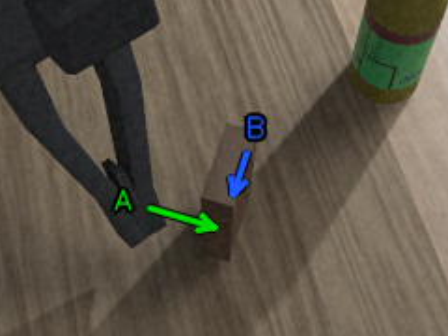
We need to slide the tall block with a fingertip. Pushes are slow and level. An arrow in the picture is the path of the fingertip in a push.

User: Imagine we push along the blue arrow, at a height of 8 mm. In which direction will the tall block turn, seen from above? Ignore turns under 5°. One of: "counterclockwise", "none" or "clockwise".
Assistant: none

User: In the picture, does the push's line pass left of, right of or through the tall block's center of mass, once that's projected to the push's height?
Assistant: Through it

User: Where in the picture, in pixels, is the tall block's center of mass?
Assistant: (227, 195)

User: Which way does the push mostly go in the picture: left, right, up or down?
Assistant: down

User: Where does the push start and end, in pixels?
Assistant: From (246, 153) to (233, 194)
